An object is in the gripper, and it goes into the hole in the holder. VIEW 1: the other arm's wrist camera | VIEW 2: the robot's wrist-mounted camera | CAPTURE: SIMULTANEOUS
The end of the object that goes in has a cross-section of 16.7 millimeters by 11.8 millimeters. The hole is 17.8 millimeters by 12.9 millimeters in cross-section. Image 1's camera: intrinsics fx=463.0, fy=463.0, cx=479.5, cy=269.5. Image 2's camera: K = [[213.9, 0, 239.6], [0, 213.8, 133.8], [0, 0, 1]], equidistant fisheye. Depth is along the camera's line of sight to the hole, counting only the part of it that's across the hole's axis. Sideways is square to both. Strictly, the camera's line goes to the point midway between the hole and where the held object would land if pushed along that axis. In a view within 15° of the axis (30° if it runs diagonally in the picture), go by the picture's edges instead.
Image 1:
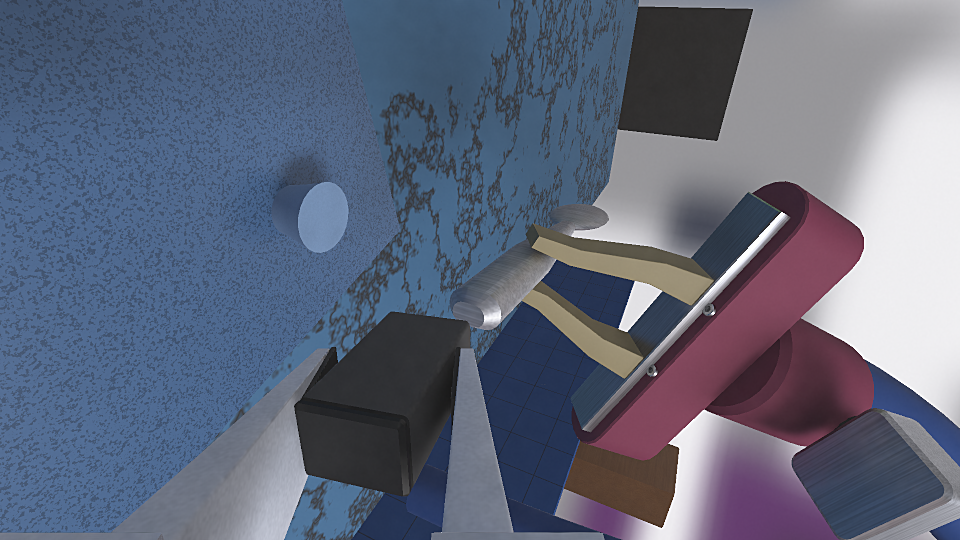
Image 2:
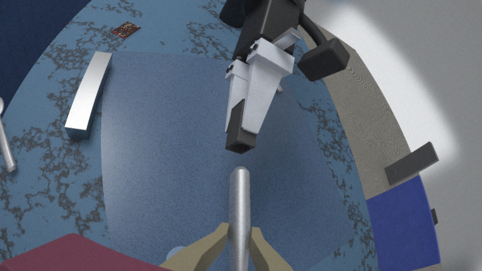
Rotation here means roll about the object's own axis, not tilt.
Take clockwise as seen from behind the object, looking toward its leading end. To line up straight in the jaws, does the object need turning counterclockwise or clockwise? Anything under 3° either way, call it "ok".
Counterclockwise
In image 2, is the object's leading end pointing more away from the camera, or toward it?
Away
